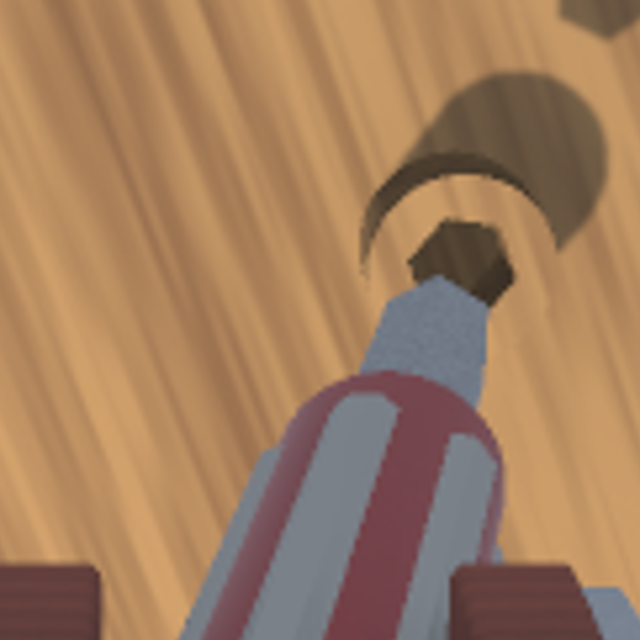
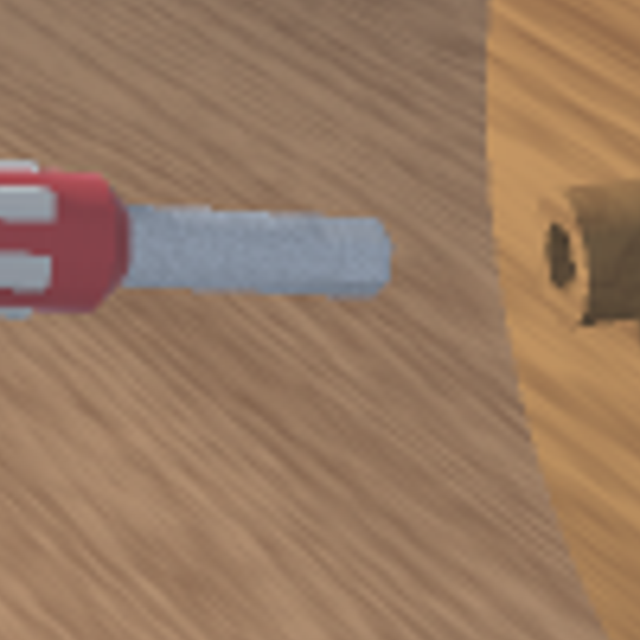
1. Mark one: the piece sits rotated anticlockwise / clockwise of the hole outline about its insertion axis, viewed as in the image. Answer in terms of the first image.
clockwise

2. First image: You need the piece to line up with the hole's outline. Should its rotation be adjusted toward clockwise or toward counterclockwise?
It should be adjusted toward counterclockwise.

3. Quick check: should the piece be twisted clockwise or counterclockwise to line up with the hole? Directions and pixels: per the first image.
counterclockwise

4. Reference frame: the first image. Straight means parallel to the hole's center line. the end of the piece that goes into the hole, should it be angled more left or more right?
left

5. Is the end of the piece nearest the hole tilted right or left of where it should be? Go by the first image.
right

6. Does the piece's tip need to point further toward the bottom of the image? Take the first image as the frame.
Yes

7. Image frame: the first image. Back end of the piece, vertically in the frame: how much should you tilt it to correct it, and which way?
4°, up

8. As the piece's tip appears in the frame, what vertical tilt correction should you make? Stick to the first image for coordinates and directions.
Tip tilted down

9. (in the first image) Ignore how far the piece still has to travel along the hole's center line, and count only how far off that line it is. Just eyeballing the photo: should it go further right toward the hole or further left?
It should go further right.

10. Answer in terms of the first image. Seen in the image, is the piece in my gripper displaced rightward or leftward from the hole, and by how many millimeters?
Leftward, 4.2 mm

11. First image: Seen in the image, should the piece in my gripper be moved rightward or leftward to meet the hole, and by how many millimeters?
Rightward, 4.2 mm
